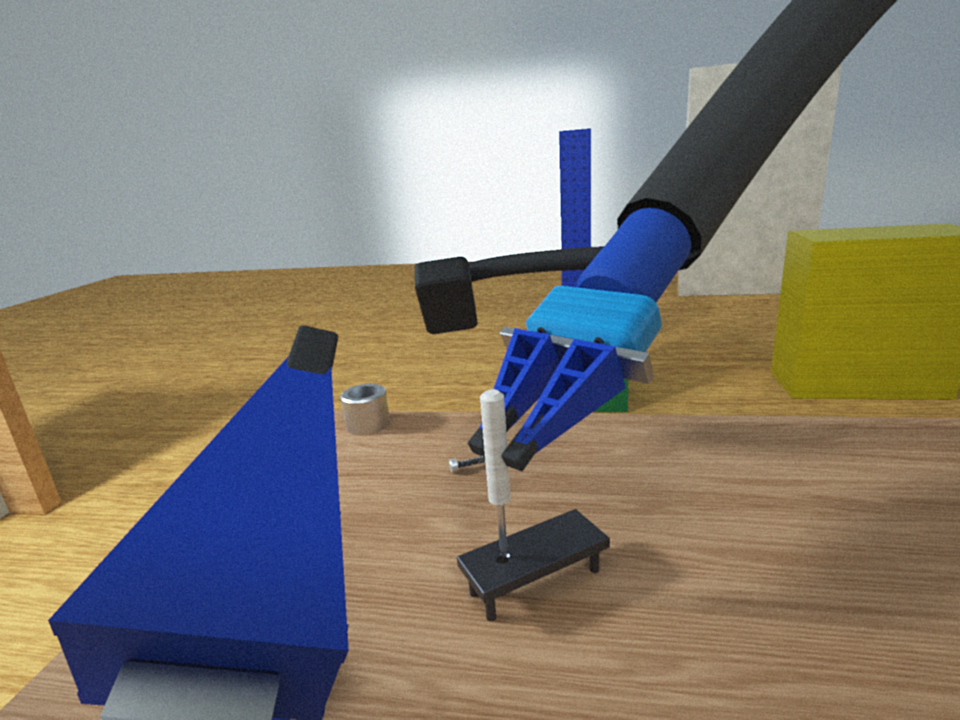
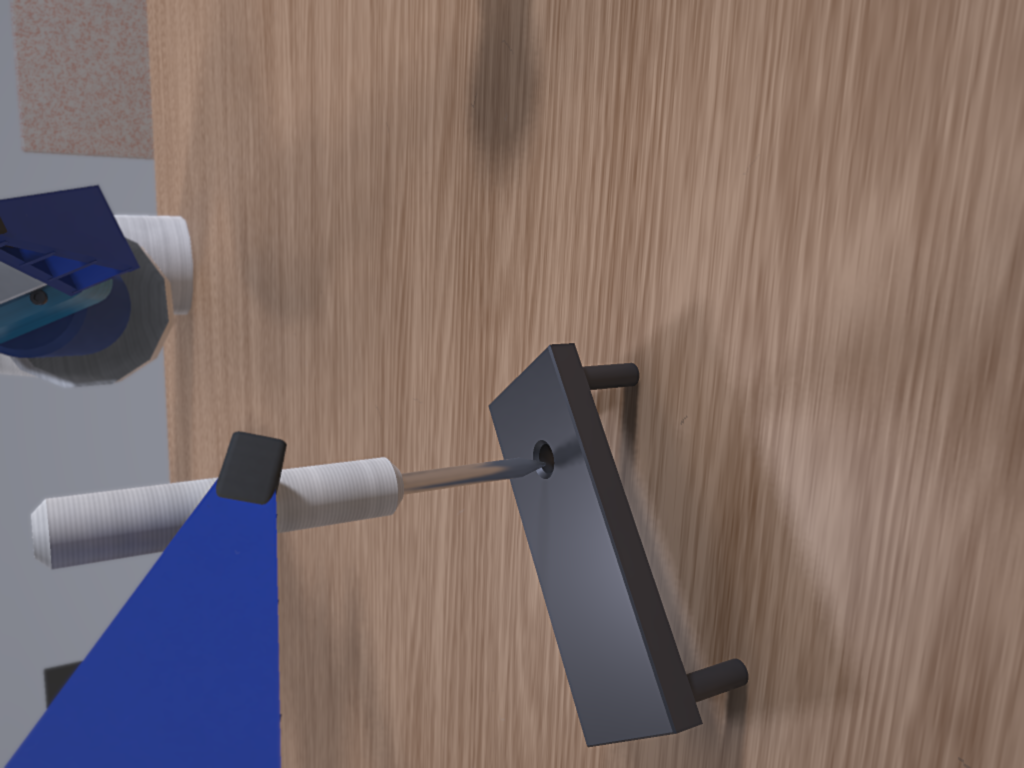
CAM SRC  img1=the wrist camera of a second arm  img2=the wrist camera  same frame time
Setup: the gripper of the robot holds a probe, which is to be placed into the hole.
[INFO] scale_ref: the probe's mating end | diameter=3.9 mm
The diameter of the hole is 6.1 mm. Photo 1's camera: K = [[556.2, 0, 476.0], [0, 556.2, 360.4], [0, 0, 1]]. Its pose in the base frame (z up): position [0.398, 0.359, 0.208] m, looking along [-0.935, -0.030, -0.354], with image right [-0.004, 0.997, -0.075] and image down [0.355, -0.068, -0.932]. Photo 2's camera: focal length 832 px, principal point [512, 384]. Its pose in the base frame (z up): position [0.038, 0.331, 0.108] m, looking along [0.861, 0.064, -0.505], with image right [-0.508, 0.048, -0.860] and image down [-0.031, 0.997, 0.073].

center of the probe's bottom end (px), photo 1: [504, 556]
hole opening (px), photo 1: [502, 558]
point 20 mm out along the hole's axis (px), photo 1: [500, 524]
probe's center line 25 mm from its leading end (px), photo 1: [500, 514]
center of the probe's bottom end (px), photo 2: [545, 463]
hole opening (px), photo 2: [543, 459]
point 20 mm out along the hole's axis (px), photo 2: [453, 472]
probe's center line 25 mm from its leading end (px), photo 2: [431, 480]
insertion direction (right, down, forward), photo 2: [0.86, -0.07, 0.51]
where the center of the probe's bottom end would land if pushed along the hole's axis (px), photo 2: [545, 463]
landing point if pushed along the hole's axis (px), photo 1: [504, 556]

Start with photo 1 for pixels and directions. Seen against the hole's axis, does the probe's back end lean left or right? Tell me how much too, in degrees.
0°

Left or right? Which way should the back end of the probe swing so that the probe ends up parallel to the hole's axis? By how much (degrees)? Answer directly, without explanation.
0°

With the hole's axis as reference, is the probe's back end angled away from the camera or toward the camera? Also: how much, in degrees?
0°

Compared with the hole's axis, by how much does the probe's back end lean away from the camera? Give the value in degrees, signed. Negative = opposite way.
0

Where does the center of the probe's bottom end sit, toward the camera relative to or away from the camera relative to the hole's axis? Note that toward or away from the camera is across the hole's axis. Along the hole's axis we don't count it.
away

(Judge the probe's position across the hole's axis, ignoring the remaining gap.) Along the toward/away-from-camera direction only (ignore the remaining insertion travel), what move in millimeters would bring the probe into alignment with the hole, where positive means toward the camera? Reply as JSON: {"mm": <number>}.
{"mm": 0.9}
